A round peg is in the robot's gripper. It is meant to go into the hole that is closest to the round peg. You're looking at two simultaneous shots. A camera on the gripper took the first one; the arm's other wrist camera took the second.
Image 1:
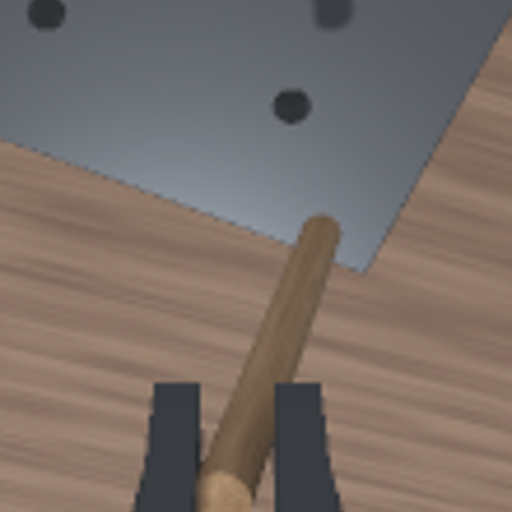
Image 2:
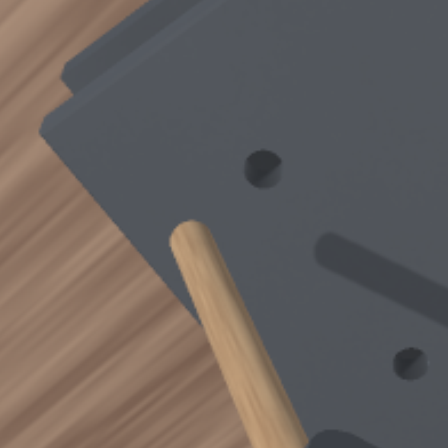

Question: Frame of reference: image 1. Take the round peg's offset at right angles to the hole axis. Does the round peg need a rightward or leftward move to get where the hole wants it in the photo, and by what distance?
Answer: Leftward, 1.8 mm

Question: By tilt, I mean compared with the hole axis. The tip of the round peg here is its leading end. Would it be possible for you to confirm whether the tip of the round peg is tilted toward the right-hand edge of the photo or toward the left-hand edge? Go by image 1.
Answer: It is tilted toward the right-hand edge.

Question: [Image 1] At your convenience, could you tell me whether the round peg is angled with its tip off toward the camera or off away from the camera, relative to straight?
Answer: Away

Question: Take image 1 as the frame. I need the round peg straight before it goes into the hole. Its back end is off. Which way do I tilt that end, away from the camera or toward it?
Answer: Away from the camera.

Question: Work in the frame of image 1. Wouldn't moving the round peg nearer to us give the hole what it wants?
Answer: Yes

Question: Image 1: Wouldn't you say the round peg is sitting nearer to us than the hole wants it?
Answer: No
